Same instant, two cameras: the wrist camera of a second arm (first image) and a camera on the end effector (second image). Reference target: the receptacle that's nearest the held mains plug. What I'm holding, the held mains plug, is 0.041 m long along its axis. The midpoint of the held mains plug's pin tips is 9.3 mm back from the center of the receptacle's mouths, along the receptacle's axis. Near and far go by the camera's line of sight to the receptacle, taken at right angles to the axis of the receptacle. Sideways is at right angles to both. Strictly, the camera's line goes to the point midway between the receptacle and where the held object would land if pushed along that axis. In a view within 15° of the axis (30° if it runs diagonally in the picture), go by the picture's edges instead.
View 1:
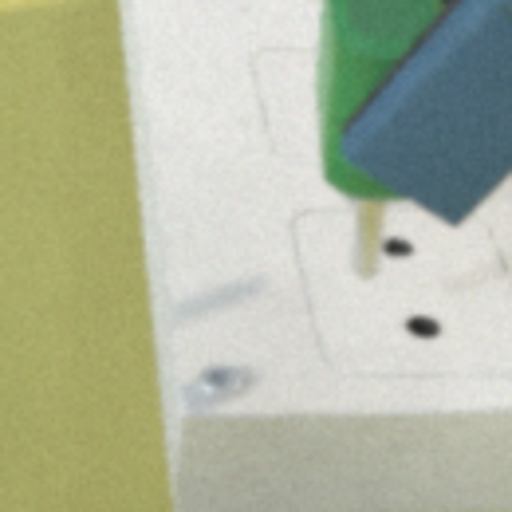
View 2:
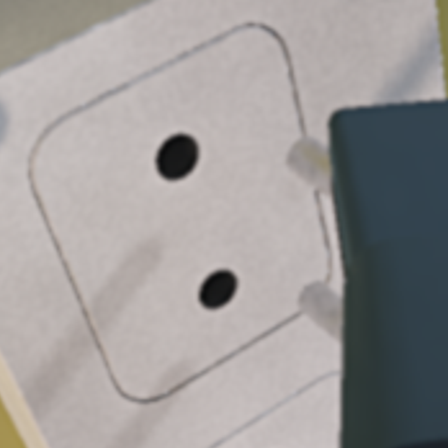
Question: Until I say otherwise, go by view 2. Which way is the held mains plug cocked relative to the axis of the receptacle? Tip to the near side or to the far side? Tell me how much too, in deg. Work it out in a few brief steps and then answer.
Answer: Tip at [305, 228]
10 mm back along its center line: [361, 269]
If it were straight, that would be at [359, 266]
The difference has a component of 2.9 px to the far side
At about 6.4 px/mm, that's 2.9 / 6.4 = 0.5 mm
Its tail end leans asin(0.5 / 10) = 3° that way, so its tip points to the near side
=> 3 deg to the near side
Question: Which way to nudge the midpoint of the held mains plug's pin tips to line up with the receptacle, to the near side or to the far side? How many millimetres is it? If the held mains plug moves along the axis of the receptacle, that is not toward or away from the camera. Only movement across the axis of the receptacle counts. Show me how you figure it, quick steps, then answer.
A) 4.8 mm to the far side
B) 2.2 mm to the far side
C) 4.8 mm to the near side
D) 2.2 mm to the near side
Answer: View 2: tip at [305, 228], receptacle at [199, 226]
View 1: tip at [360, 235], receptacle at [409, 286]
Let g be the gap along the axis, d the offset away from view 2's camera, and s the offset downward in view 2
s ≈ -7.1 mm
In view 2 it looks 9.3 mm out along the axis: 0.64 g + 0.77 d + 0.03 s = 9.3
In view 1 it looks -8.3 mm across the axis (right is positive): -0.74 d + 0.67 s = -8.3
Solving: g = 9.1 mm, d = 4.8 mm
=> C
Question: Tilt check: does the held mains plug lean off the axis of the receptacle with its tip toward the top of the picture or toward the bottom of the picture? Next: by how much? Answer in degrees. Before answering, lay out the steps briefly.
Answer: Tip at [305, 228]
10 mm back along its center line: [361, 269]
If it were straight, that would be at [359, 266]
The difference has a component of 1.2 px toward the bottom of the picture
At about 9.56 px/mm, that's 1.2 / 9.56 = 0.1 mm
Its tail end leans asin(0.1 / 10) = 1° that way, so its tip points toward the top of the picture
=> 1 deg up
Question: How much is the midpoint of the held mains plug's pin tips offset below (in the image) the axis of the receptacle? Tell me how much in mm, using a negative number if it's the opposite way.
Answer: -7.1
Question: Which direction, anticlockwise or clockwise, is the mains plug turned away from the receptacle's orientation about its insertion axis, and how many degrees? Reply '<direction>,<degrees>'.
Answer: clockwise,7
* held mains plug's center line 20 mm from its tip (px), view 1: [372, 117]
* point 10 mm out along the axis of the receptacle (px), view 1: [417, 232]
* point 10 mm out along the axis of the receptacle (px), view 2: [245, 264]
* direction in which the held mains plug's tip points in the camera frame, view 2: [-0.56, -0.51, 0.65]
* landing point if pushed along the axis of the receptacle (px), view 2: [260, 196]
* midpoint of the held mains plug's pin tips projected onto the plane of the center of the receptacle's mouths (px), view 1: [353, 284]
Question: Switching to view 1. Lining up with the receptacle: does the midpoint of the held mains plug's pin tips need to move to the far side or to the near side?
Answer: far side
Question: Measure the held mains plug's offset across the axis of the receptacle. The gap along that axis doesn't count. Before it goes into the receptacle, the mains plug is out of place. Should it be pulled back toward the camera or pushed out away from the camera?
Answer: Pushed out
